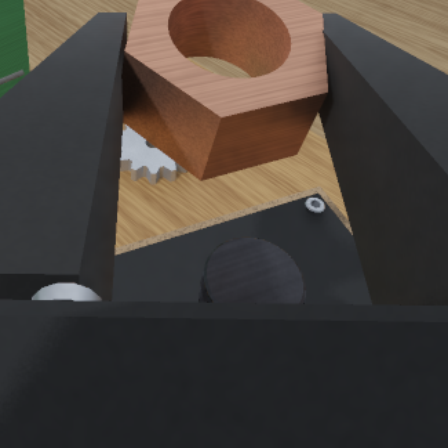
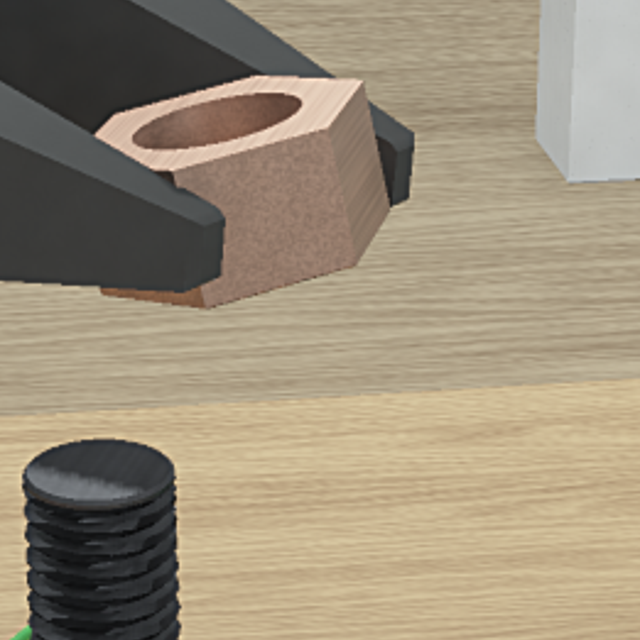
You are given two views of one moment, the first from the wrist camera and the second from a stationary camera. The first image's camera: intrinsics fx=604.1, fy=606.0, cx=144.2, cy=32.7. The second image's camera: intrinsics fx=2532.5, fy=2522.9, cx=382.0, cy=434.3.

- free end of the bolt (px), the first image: (254, 277)
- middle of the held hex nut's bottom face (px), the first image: (210, 97)
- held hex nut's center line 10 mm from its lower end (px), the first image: (221, 60)
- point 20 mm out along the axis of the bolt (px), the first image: (269, 204)
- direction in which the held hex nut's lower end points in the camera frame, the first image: [-0.11, 0.72, 0.69]
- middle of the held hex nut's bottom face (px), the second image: (248, 254)
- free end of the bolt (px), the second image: (98, 468)
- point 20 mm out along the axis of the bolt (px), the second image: (93, 321)
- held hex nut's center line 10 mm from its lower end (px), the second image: (229, 176)
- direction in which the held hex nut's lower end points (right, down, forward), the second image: [0.20, 0.91, 0.38]
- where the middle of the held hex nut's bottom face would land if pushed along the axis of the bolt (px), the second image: (250, 474)
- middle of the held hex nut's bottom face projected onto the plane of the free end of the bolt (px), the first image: (197, 206)
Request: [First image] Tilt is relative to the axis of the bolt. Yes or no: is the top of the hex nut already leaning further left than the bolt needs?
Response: no
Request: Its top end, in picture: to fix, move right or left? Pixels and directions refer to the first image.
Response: left
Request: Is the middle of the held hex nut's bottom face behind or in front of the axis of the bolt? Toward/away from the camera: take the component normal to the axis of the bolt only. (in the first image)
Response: behind
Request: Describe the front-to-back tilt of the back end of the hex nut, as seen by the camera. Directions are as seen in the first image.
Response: Leaning toward the camera
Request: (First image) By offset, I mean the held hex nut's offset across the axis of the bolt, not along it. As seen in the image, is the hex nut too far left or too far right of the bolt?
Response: Too far left
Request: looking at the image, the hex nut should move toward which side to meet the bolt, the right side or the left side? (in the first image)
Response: the right side
